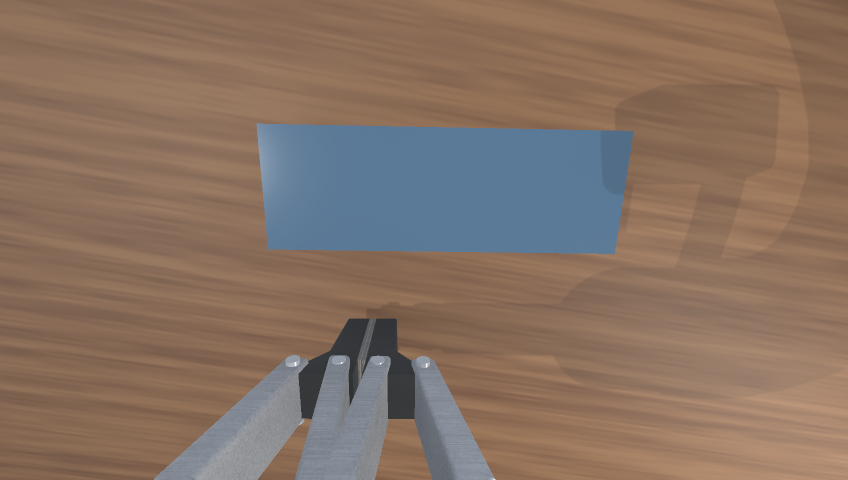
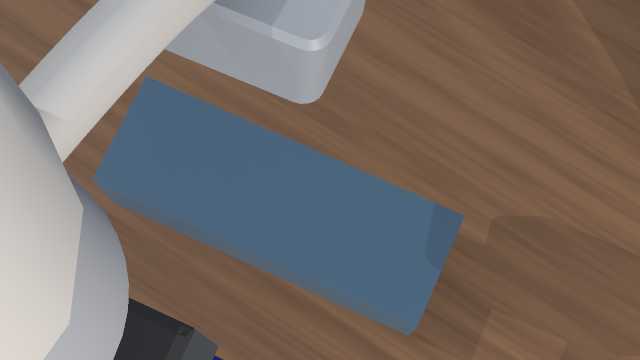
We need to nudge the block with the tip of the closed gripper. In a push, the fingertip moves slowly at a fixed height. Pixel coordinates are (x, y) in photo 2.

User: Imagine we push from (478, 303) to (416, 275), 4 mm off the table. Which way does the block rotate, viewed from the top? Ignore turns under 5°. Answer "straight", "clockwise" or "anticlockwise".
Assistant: straight
